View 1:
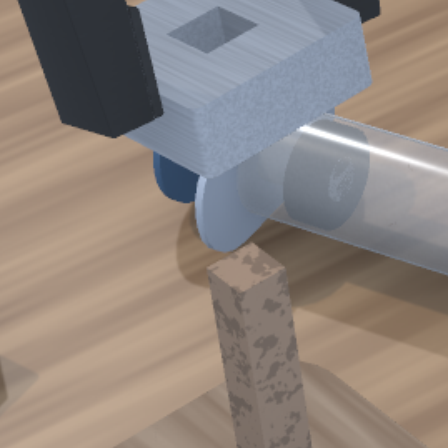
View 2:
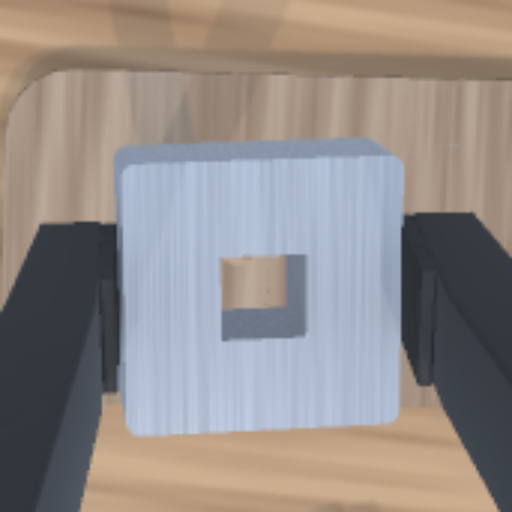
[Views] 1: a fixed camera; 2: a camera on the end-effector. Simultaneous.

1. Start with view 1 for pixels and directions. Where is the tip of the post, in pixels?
x=246, y=267
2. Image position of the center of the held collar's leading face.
x=228, y=98
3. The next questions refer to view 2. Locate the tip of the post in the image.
x=221, y=234
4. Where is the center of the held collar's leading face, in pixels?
x=246, y=269
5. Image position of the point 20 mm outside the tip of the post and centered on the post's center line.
x=246, y=257
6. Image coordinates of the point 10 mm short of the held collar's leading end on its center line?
x=262, y=295
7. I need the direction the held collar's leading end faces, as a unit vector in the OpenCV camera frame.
[-0.09, -0.20, 0.98]
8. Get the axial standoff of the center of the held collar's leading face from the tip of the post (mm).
29 mm
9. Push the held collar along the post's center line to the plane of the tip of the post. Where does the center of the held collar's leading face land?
x=211, y=234
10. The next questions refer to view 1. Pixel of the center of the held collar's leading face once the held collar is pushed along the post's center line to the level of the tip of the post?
x=253, y=263
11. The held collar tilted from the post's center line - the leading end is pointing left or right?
right
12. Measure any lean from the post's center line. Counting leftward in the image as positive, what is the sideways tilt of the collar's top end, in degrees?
3°
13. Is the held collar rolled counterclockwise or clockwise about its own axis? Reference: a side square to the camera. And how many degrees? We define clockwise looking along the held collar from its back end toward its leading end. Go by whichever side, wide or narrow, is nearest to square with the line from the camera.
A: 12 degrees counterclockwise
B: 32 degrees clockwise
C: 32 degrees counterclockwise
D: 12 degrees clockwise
C
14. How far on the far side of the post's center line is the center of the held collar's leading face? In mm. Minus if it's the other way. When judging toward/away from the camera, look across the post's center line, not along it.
1
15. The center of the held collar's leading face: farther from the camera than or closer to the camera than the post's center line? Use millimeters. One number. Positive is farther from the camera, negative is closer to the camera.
1
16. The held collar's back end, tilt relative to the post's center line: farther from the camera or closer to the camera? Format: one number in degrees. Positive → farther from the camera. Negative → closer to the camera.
5
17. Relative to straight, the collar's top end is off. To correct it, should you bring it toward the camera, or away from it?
toward
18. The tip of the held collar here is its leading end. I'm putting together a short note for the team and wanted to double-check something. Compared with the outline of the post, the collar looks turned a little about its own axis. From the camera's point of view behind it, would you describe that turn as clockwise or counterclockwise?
Counterclockwise
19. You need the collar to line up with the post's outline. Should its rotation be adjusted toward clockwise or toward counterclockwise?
It should be adjusted toward clockwise.
